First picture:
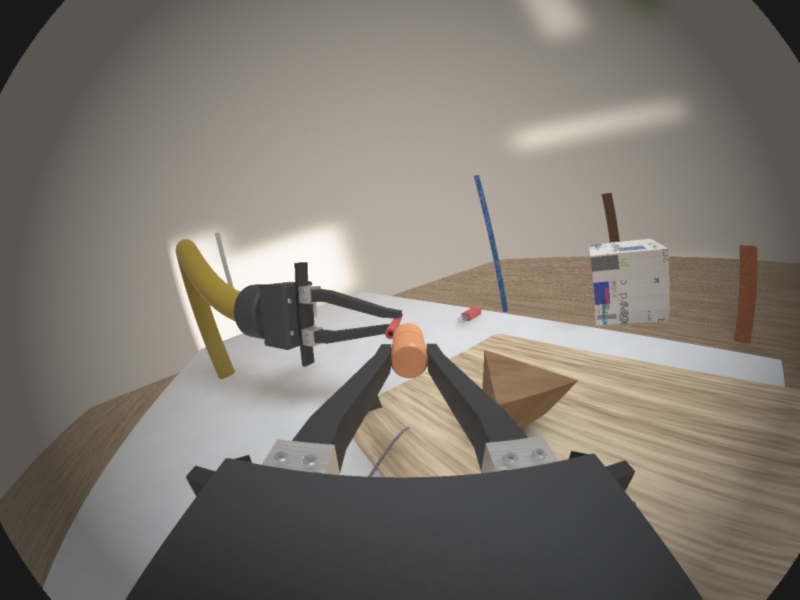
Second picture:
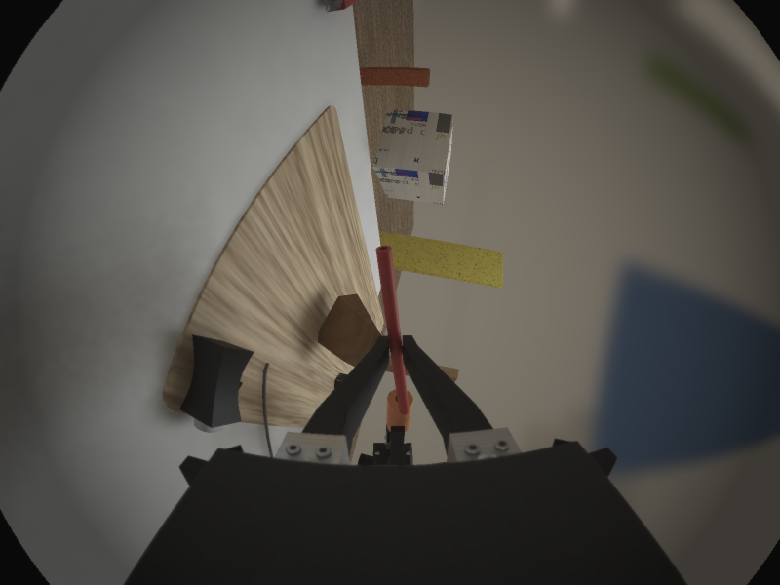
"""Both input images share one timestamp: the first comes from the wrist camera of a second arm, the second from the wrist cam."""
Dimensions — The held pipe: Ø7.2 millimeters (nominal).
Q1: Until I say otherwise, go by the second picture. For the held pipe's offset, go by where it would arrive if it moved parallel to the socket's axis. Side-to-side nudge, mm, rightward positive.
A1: -3.8 mm
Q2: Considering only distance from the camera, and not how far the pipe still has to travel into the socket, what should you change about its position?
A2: Move it farther from the camera
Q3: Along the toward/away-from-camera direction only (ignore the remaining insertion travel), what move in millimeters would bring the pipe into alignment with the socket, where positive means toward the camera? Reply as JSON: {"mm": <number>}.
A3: {"mm": -11.6}
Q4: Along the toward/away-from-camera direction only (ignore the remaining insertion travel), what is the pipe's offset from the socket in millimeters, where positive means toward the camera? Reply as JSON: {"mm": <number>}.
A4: {"mm": 11.6}
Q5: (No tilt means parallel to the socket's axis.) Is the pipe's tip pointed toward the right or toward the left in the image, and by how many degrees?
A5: Toward the right, 8°
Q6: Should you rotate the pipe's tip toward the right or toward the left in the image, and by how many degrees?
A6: Toward the left, 8°
